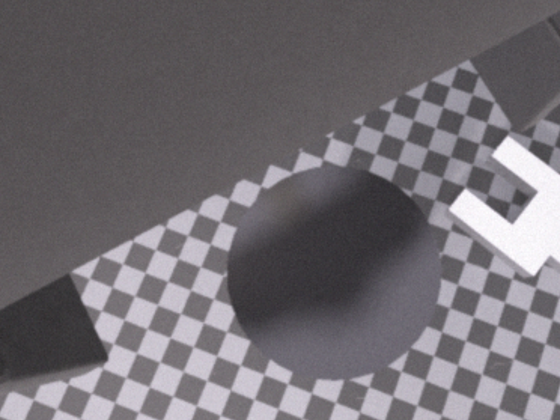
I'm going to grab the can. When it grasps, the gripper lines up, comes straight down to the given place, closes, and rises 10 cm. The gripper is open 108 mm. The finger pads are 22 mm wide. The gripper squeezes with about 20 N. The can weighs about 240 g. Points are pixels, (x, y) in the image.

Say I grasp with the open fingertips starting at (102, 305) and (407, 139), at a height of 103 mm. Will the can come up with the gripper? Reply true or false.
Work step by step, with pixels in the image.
Way in: clear.
The fingers overlap it by 31 mm from their tips.
They meet a corner or a slope.
That's too steep for friction to hold.
Answer: false
